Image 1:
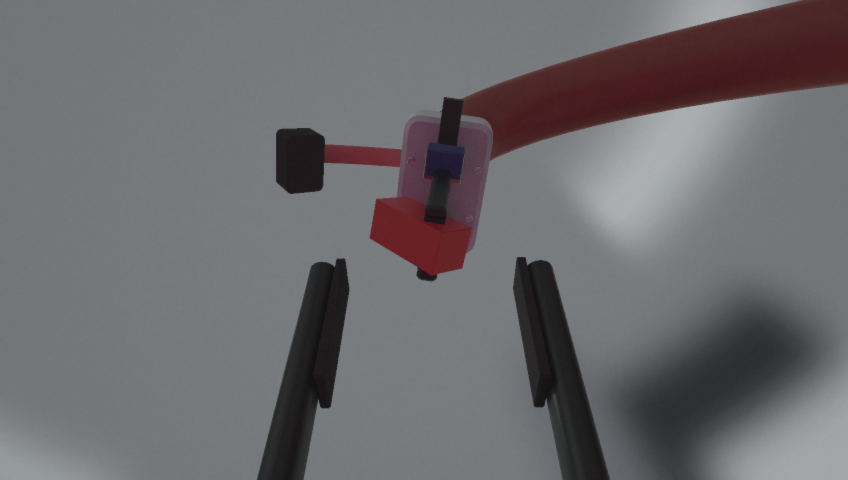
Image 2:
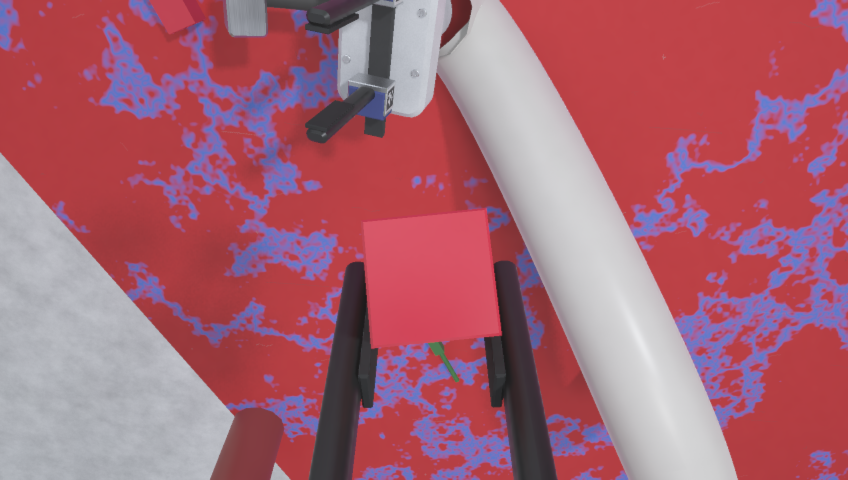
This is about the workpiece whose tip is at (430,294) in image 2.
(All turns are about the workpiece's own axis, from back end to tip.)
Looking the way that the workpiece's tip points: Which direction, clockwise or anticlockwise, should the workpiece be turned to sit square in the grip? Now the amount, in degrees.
clockwise, 5 degrees
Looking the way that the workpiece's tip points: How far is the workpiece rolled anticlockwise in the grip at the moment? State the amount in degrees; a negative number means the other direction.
5
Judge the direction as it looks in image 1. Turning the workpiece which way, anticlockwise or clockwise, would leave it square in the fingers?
anticlockwise
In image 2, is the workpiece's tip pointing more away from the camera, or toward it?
away
